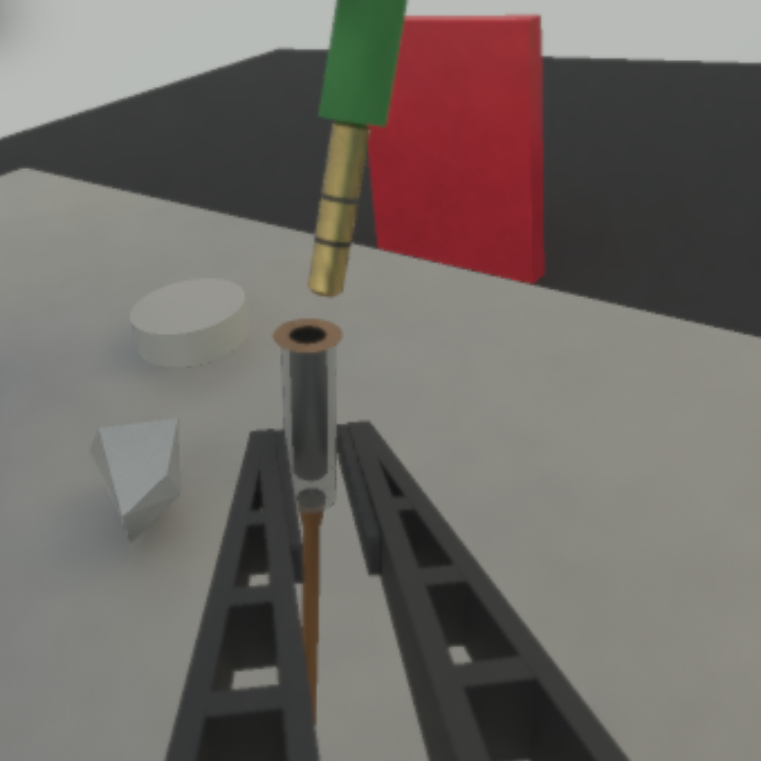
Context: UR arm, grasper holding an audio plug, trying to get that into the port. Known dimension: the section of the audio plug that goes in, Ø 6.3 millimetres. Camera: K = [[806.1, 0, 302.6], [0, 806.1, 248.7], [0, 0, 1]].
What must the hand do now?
Tilt the audio plug's rear end 10 degrees to the left and 11 degrees nearer to the camera, pivoting on its tip. Move the audio plug 3.1 mm to the left and 2.7 mm further from the camera. Then push it straight in.
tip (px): (324, 293)
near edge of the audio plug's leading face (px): (325, 296)
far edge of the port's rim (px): (307, 326)
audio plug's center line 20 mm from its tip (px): (342, 180)
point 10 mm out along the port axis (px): (306, 285)
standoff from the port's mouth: 9.7 mm
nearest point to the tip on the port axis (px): (306, 286)
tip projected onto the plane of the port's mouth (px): (325, 342)
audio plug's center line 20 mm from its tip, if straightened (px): (323, 183)
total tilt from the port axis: 14 degrees
